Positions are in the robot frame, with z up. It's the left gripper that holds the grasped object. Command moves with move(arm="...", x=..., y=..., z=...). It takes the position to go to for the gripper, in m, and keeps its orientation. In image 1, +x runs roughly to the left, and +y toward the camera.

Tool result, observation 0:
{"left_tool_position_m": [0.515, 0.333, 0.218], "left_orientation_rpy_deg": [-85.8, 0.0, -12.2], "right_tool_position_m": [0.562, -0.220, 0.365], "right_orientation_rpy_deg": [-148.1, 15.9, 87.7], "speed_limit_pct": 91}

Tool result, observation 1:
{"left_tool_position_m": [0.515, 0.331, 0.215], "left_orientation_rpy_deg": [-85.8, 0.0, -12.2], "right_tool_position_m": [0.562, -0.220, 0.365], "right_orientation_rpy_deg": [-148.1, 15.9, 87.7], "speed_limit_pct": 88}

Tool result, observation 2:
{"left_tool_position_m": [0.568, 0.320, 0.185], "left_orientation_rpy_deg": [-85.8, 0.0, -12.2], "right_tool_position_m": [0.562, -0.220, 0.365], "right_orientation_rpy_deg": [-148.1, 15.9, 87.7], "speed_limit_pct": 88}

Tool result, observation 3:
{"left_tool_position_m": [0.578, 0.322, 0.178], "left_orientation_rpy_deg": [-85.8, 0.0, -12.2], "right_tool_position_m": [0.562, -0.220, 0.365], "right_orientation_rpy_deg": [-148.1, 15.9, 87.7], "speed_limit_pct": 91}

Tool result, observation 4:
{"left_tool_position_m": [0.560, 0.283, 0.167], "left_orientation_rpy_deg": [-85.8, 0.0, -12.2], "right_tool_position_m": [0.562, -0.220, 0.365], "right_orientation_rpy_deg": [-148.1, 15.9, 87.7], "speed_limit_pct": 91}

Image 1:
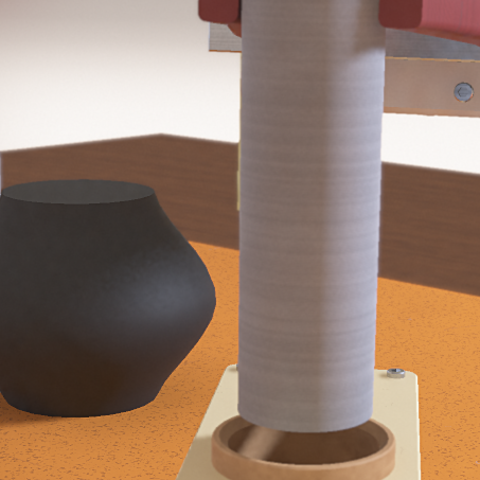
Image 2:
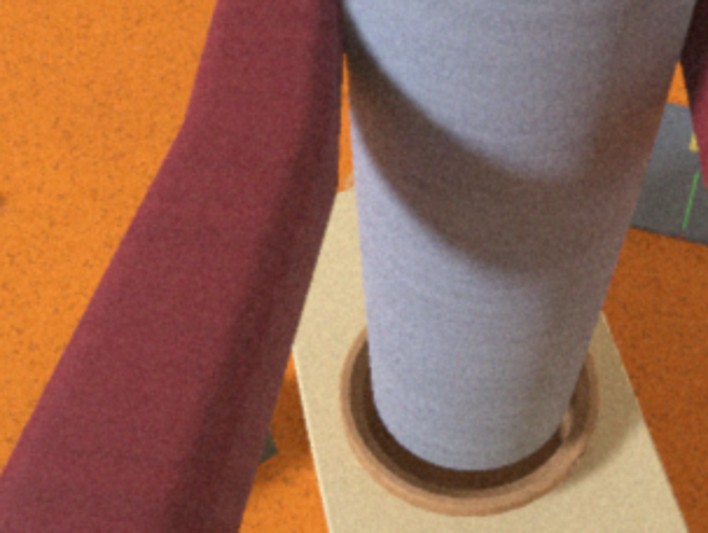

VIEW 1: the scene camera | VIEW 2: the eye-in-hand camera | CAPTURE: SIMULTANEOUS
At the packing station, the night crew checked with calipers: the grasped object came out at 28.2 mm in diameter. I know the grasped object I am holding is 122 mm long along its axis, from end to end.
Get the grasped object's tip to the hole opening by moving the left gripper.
move(arm="left", x=0.560, y=0.284, z=0.162)
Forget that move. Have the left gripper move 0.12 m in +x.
move(arm="left", x=0.680, y=0.283, z=0.167)
